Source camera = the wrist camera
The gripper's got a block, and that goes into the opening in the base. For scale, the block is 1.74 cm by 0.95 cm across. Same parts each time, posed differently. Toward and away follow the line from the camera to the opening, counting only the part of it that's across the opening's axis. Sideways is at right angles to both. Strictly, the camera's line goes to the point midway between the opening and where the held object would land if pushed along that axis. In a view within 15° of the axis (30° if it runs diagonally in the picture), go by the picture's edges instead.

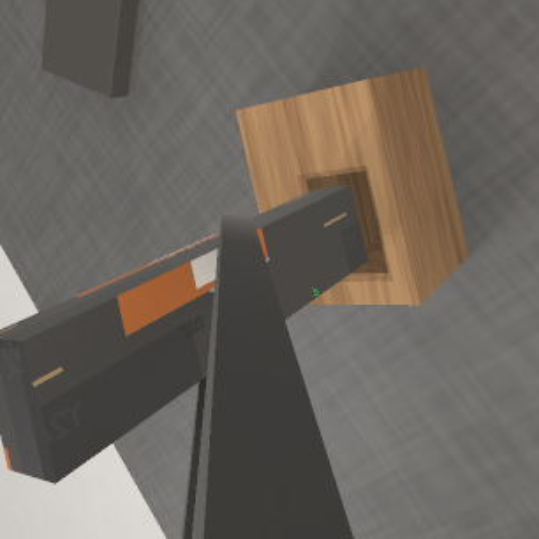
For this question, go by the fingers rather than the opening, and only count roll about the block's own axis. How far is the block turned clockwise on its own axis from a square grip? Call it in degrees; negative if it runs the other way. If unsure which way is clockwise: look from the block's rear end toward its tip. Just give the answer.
-26.2
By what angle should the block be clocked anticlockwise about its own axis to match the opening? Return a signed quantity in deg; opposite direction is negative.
0.0
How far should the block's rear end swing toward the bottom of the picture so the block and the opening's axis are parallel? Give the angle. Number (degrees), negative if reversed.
0.2
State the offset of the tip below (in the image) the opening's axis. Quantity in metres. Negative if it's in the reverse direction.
-0.001
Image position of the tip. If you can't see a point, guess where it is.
(342, 223)
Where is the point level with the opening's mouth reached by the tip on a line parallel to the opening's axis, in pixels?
(351, 218)
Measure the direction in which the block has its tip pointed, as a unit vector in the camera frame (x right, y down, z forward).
[0.61, -0.13, 0.78]

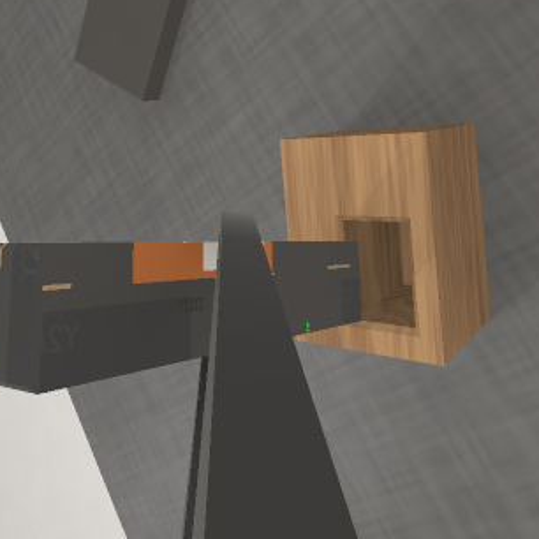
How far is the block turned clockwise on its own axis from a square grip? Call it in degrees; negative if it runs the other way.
-23.3
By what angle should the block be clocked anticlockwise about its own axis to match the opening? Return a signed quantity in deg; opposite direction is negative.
-3.1
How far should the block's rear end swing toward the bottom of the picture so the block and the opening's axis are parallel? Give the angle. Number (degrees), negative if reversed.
9.6
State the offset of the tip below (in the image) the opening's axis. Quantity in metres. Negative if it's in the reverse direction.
-0.002
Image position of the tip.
(342, 279)
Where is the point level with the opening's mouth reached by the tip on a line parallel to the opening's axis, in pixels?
(357, 271)
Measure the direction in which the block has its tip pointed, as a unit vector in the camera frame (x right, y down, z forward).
[0.61, 0.15, 0.78]

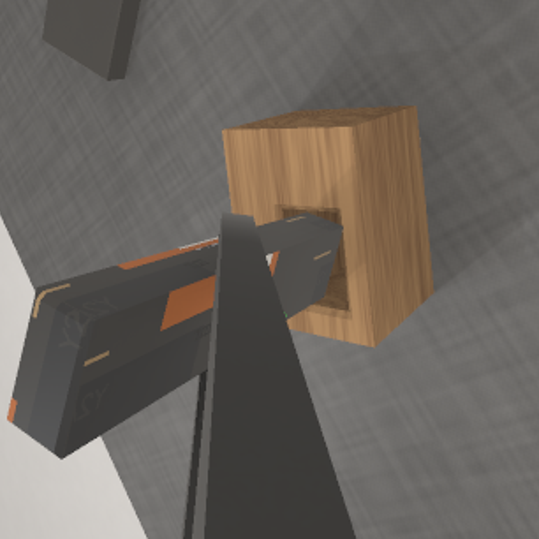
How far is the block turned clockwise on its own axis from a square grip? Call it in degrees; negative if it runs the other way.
0.7
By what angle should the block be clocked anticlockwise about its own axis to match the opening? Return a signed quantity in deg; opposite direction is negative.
18.0
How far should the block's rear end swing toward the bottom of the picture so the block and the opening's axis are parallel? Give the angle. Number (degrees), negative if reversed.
2.6
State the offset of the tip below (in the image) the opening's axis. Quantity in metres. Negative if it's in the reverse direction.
-0.001
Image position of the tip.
(316, 253)
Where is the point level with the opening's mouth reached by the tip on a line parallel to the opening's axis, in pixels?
(322, 250)
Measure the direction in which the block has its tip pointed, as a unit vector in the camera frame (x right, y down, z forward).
[0.49, 0.03, 0.87]

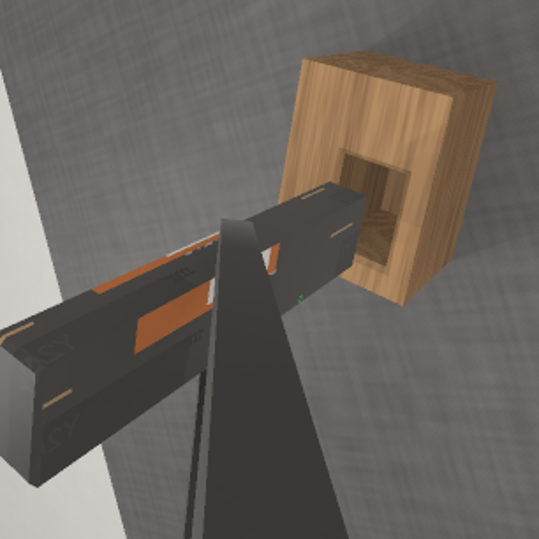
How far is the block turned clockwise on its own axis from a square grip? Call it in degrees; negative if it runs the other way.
0.0
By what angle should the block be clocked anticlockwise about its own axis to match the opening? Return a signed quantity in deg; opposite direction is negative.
0.0
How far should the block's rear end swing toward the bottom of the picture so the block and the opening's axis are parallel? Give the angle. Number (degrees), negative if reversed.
0.0
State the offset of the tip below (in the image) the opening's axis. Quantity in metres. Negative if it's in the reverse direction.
0.000
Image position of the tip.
(342, 222)
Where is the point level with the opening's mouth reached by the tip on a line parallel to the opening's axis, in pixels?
(362, 210)
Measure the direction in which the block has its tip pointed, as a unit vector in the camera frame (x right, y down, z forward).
[0.61, -0.14, 0.78]

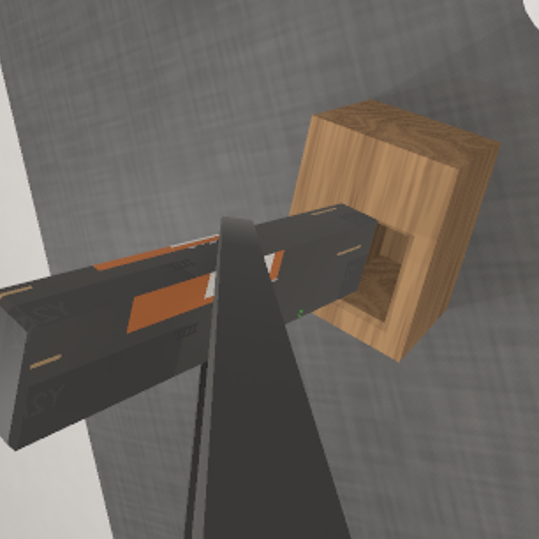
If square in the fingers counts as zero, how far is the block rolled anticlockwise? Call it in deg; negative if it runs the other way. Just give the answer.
-1.9
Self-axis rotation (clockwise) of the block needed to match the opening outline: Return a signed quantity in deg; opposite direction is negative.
0.8
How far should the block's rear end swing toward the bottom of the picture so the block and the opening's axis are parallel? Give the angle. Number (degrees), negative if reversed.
6.9
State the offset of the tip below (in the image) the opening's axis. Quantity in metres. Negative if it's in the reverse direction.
-0.006
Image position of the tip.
(351, 246)
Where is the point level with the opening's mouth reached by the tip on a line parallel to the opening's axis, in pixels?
(374, 230)
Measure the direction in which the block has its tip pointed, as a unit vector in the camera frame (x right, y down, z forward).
[0.65, -0.02, 0.76]

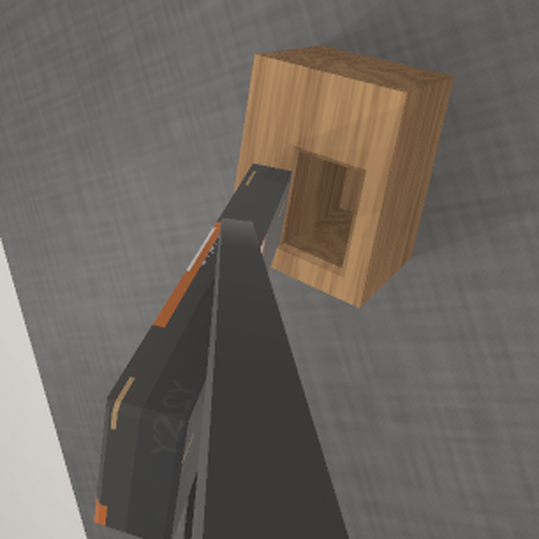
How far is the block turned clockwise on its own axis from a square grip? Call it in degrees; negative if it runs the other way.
0.0
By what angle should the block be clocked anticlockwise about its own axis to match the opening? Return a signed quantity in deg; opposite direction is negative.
0.0
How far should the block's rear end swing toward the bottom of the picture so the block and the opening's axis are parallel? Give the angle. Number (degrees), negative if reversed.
-14.9
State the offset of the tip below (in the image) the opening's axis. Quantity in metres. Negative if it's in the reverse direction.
-0.008
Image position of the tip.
(267, 200)
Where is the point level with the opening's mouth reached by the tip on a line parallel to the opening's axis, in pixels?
(274, 196)
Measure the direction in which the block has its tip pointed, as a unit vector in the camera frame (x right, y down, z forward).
[0.23, -0.23, 0.94]

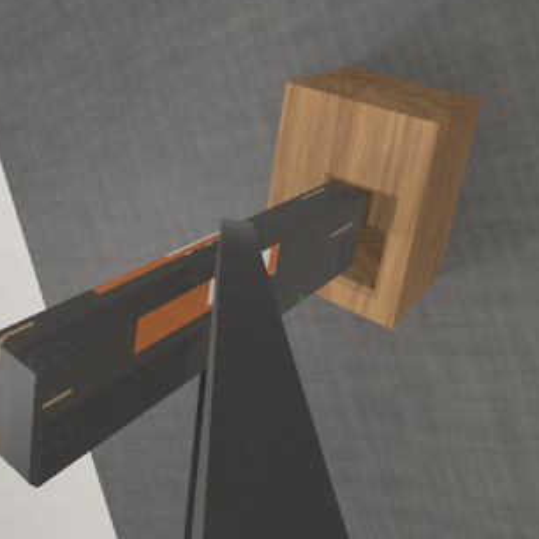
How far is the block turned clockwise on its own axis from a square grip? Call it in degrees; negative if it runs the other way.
0.0
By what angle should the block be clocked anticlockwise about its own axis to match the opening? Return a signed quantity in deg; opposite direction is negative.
0.0
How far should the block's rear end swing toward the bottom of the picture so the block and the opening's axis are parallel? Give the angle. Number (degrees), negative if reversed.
2.8
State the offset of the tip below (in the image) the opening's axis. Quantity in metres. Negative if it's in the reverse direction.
-0.003
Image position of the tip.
(342, 222)
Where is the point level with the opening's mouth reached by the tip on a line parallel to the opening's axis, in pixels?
(355, 213)
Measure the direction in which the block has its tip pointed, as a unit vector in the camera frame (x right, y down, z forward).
[0.61, -0.14, 0.78]

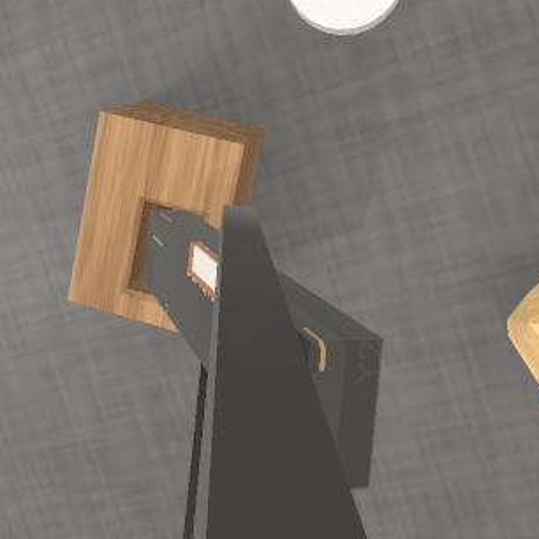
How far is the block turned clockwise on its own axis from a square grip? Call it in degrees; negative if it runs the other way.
2.4
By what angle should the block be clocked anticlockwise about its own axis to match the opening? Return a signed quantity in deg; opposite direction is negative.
-5.7
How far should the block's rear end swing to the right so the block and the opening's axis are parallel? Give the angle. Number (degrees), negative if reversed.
-29.9
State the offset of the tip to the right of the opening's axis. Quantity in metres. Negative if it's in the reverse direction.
0.003
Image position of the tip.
(166, 245)
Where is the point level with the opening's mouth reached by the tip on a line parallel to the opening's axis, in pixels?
(175, 235)
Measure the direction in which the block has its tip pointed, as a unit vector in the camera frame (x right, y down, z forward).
[-0.32, -0.03, 0.95]
